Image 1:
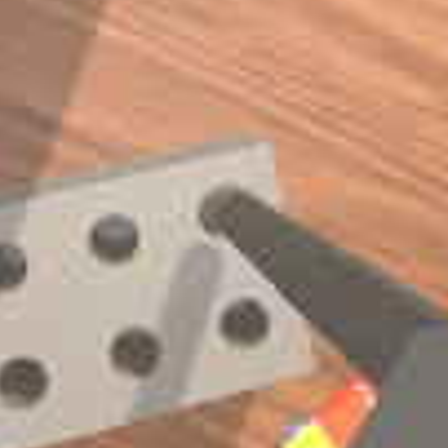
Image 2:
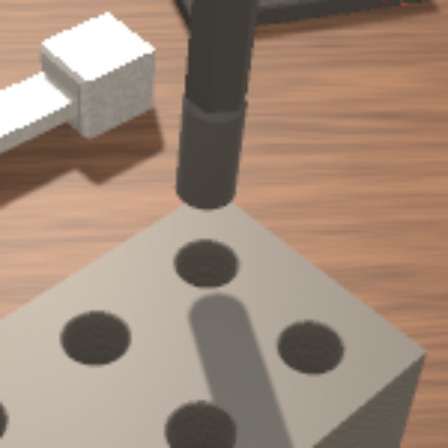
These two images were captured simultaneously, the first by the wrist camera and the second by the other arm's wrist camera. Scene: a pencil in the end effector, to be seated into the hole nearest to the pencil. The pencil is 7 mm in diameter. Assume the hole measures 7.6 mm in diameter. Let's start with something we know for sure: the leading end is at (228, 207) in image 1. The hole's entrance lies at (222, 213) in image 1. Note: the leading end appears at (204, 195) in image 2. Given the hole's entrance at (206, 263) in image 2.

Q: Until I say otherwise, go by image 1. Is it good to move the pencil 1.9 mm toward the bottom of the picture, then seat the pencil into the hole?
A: Not yet. Swing the pencil's rear end 2.7° to the left, pivoting on its leading end. Then make that move, and guide it straight in.

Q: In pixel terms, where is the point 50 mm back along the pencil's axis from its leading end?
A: (279, 246)

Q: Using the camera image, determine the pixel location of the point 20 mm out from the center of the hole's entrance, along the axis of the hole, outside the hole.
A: (231, 227)

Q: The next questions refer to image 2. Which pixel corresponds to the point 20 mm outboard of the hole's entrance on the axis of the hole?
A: (214, 139)

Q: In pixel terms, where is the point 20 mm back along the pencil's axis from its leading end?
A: (220, 54)

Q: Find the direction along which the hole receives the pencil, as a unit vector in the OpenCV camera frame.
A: [-0.10, 0.65, 0.75]

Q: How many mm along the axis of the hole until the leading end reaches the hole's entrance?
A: 9.7 mm

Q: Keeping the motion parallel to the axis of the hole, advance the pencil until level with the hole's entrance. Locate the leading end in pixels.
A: (201, 252)

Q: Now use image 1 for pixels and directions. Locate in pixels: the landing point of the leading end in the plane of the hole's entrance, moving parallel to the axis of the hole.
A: (224, 201)
